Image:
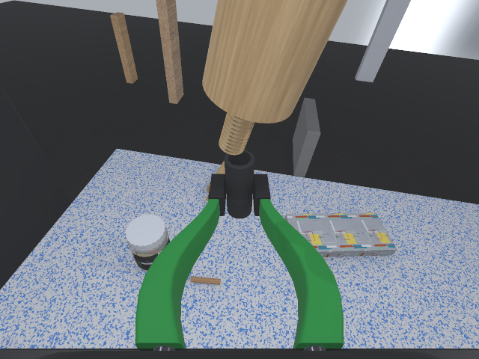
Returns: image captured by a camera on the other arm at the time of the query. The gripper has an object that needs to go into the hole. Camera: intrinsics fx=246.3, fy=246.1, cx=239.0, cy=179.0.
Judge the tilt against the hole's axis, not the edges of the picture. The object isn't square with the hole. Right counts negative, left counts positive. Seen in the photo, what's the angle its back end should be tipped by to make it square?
15°
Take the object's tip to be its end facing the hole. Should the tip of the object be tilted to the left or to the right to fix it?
The tip should be tilted to the right.
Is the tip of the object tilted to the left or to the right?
The tip is tilted to the left.
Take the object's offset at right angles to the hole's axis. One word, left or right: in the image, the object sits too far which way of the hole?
left
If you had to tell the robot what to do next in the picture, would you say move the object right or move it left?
I'd say move it right.
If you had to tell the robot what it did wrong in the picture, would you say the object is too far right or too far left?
I'd say it's too far left.
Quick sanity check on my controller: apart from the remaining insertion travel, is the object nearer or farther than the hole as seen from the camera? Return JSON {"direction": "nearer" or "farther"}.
{"direction": "nearer"}
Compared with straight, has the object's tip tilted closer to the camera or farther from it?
Farther from the camera.
